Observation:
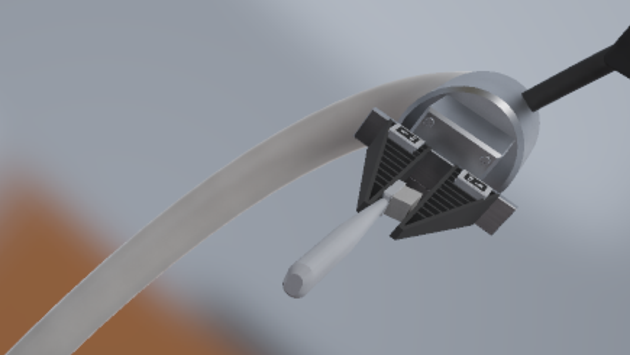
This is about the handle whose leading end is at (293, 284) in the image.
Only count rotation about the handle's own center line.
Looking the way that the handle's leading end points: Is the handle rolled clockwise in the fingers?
yes
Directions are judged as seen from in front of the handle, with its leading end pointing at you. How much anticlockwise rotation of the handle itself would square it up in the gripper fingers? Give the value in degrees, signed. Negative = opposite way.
-11
